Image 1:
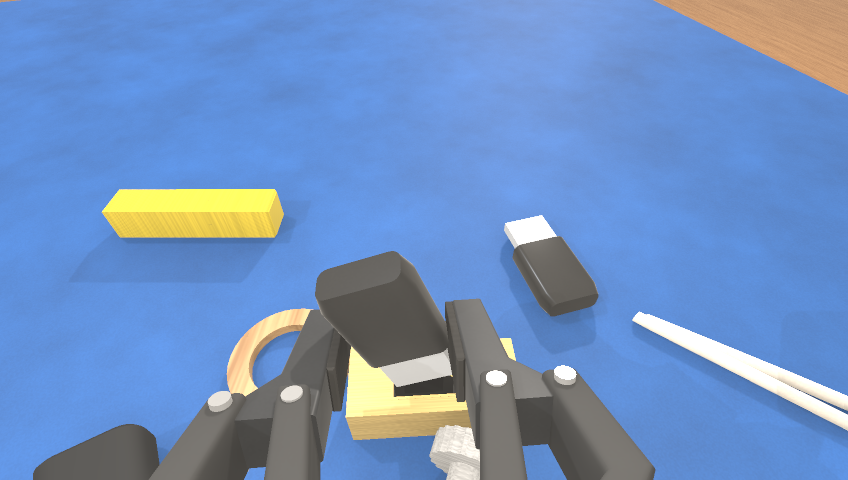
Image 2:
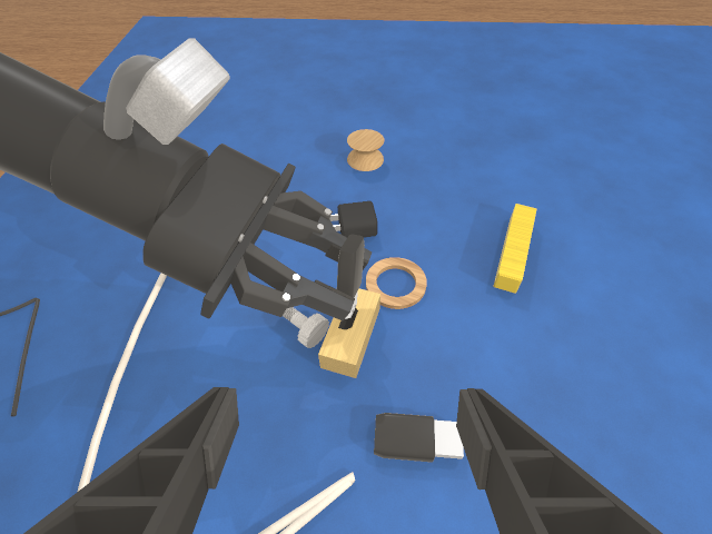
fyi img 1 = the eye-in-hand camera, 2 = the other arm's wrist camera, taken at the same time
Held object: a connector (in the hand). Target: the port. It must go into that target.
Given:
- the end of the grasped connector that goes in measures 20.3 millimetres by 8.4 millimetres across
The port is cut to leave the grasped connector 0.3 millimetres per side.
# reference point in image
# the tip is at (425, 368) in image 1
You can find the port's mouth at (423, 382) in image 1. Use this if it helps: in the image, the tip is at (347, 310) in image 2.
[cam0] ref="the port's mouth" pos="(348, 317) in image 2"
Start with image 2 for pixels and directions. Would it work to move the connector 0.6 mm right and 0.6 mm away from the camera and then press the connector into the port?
No. Tilt the connector's back end 4.8° left and 17.1° towards the camera, pivoting on its tip. Then make that move, and slide it straight in.
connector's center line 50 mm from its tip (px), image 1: (362, 281)
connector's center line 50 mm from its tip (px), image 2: (352, 247)
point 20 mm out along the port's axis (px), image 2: (348, 301)
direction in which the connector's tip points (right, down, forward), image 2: [-0.06, 0.83, 0.55]
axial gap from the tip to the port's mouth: 10.3 mm
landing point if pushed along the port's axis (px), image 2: (348, 318)
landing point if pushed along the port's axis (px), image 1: (426, 383)

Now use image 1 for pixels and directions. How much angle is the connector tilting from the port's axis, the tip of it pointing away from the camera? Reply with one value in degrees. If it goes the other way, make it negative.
+1.9

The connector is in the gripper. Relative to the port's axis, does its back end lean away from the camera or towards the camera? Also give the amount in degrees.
towards, 1.9°
